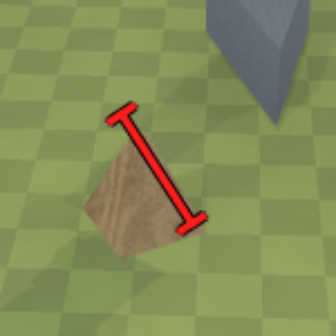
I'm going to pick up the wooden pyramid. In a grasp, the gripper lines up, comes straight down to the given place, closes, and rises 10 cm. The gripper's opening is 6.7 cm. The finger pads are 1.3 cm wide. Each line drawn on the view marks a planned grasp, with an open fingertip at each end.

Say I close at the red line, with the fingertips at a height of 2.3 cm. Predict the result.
It's held firmly, and lifts cleanly.
